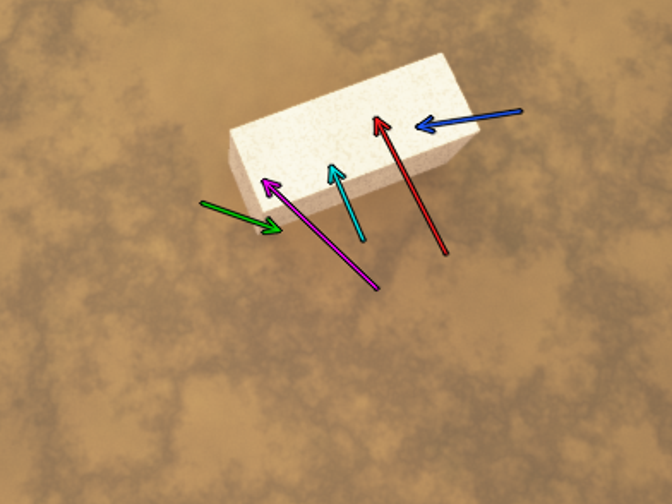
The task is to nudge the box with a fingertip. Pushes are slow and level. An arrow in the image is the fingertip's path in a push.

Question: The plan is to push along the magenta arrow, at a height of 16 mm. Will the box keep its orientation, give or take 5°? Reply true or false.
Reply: false
